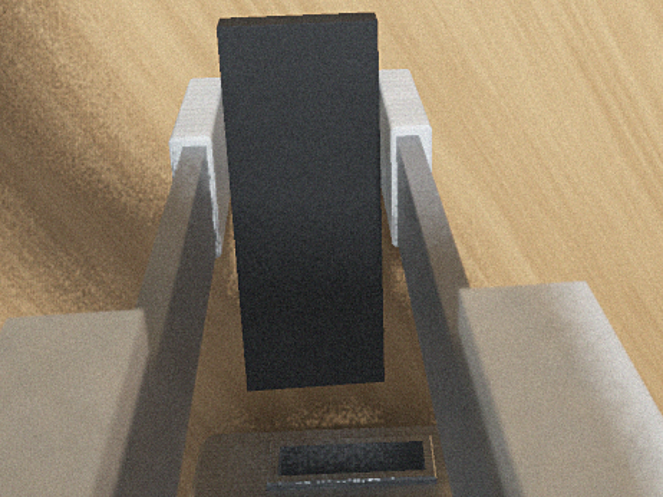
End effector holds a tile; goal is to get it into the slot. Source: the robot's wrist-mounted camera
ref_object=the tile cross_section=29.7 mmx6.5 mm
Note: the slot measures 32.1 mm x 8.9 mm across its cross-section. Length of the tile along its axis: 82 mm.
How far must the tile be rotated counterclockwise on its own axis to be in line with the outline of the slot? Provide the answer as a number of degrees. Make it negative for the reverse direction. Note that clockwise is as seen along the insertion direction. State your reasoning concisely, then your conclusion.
Across its tip, its midline runs from x=248, y=382 to x=383, y=372
Matched to the slot, that would run from x=248, y=380 to x=383, y=375
So it's rolled about 3° counterclockwise
Answer: -3

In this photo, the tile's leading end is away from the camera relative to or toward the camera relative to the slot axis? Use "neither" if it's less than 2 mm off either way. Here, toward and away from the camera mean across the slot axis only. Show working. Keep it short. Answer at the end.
Tip at x=315, y=377, slot at x=351, y=457
Gap along the axis ≈ 17.0 mm
Pushed straight in, it lands at x=319, y=439
Its miss has a component of 20.8 px away from the camera
Scale that way ≈ 3.2 px/mm
Offset = 20.8 / 3.2 = 6.5 mm
Answer: Away

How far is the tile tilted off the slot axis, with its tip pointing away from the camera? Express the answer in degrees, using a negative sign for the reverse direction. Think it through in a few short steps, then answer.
Tip at x=315, y=377
50 mm back along its center line: x=305, y=171
If it were straight, that would be at x=305, y=171
The difference has a component of 0.0 px away from the camera
At about 2.12 px/mm, that's 0.0 / 2.12 = 0.0 mm
Its tail end leans asin(0.0 / 50) = 0° that way
Answer: 0

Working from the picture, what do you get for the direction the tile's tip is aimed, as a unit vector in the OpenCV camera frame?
[0.02, 0.93, 0.36]

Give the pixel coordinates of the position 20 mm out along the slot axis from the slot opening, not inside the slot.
x=348, y=383
